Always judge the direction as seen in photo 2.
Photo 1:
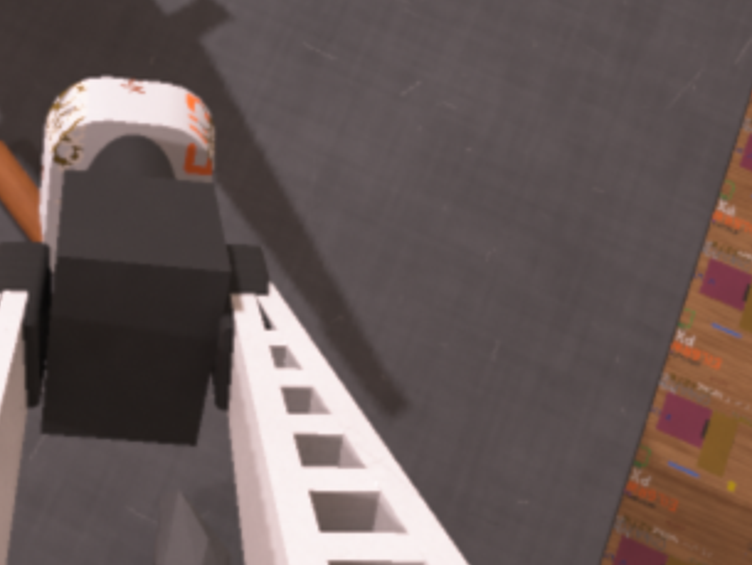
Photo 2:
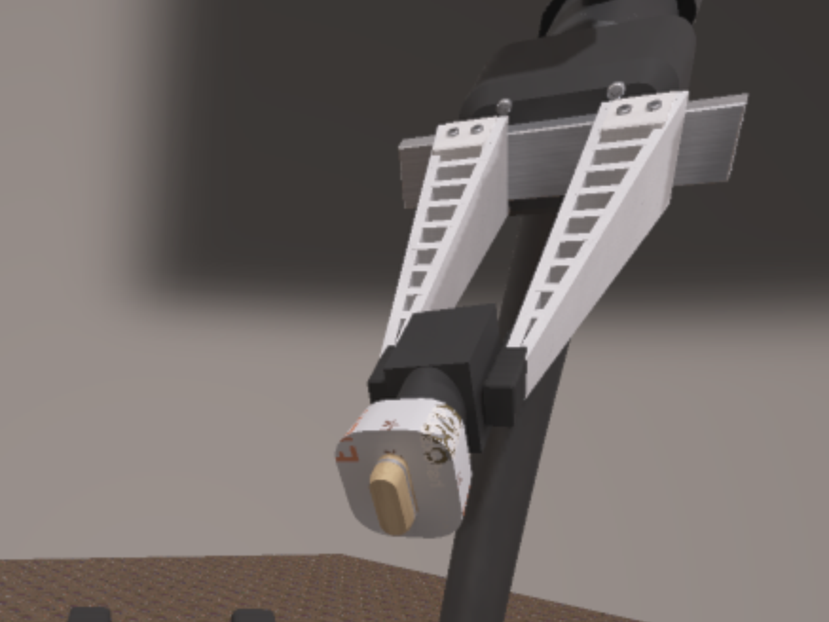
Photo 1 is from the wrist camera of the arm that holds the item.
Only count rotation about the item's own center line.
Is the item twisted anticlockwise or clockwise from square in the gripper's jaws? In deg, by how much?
anticlockwise, 6.0 deg

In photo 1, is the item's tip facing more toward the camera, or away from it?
away
